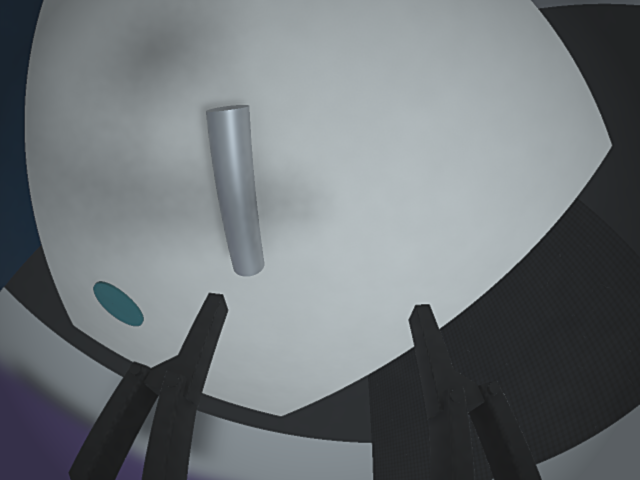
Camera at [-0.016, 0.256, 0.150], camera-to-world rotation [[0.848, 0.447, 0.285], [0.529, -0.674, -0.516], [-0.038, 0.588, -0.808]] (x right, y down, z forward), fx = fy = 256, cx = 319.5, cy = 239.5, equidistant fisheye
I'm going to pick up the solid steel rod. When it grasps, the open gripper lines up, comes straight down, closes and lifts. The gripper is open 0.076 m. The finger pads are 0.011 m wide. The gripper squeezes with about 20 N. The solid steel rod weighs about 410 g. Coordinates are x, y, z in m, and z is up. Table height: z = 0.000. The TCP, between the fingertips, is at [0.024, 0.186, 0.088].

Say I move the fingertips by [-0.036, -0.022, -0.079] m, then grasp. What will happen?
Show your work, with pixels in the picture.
Open fingertips: [206, 207] and [317, 210]
Their height above the table: 0.008 m
Way in: clear.
The fingers overlap it by 0.016 m from their tips.
Width at the pads: 0.024 m
Once gripped, the pads press on it head-on.
Weight: about 410 g
Center of mass: [237, 197], 0.009 m horizontally from the middle of where it's gripped
The pads can hold that.
Answer: It's held firmly, and lifts cleanly.

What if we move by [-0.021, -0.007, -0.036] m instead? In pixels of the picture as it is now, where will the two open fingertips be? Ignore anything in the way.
[208, 240] and [355, 248]

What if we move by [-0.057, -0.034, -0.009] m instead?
[123, 273] and [254, 290]

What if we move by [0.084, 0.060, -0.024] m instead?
[456, 258] and [552, 260]

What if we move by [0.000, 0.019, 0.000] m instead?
[240, 276] and [445, 285]

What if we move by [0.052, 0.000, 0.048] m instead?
[329, 445] and [498, 421]

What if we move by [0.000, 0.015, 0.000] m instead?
[236, 283] and [437, 291]

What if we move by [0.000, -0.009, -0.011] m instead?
[227, 294] and [392, 304]
